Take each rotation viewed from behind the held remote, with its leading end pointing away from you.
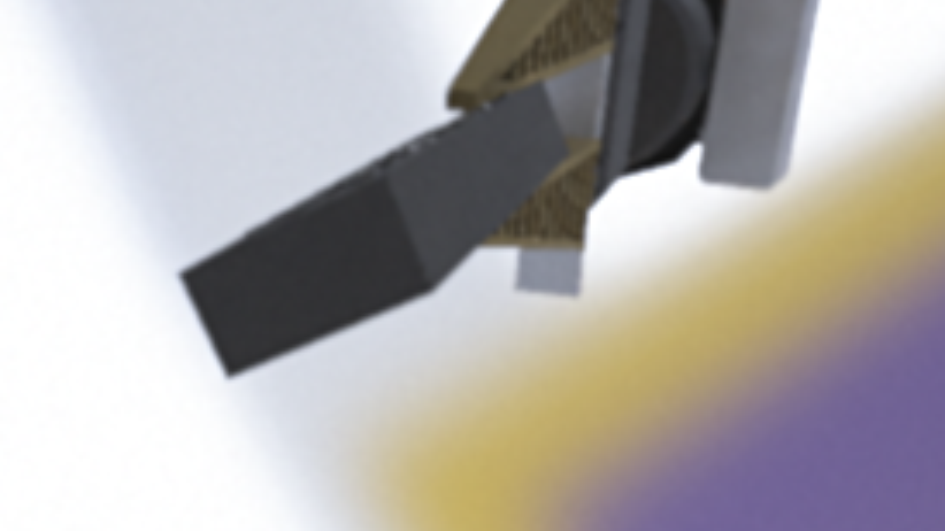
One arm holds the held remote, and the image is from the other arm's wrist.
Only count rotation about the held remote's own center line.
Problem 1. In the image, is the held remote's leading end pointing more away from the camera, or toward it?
toward
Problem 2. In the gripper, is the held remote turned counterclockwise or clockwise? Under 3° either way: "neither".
clockwise
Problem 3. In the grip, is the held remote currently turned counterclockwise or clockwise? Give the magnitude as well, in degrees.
clockwise, 27.9°
